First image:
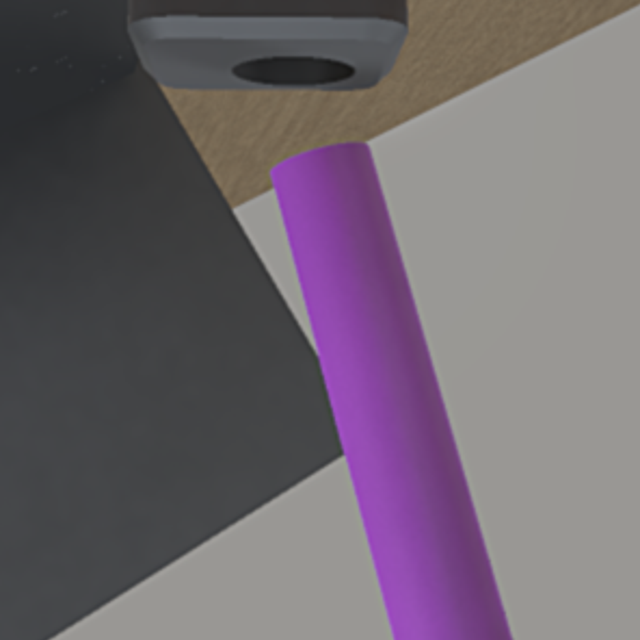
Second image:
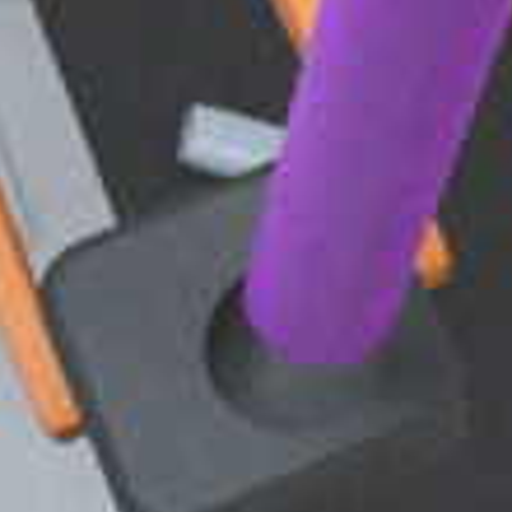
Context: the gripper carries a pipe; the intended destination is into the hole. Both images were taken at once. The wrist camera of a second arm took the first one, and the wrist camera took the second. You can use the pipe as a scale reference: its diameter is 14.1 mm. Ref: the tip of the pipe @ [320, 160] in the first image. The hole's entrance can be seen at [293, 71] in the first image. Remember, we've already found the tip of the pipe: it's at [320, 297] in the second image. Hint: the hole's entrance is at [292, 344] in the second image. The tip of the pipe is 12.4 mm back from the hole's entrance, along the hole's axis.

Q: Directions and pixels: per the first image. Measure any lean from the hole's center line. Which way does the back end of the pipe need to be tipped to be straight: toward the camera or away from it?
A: The back end needs to be tipped away from the camera.

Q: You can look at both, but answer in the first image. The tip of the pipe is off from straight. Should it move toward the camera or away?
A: toward

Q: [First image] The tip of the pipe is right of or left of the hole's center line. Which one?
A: right

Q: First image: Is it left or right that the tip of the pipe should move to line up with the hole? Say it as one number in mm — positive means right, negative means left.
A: -4

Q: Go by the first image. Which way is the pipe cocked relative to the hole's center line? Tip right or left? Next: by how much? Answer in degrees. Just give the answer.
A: left, 15°
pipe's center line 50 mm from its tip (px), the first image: [424, 535]
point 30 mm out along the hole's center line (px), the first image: [292, 290]
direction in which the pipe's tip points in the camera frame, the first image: [-0.25, -0.93, 0.27]
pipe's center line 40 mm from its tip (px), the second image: [391, 76]
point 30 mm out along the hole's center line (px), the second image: [267, 258]
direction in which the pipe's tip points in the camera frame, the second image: [-0.20, 0.51, 0.83]
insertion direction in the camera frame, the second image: [-0.01, 0.35, 0.94]
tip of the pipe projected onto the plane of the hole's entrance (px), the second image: [327, 331]
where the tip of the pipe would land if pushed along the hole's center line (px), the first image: [320, 72]

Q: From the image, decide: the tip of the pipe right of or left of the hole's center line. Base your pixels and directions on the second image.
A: right

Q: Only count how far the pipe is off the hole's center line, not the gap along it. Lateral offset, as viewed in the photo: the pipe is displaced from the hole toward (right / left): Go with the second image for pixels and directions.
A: Right
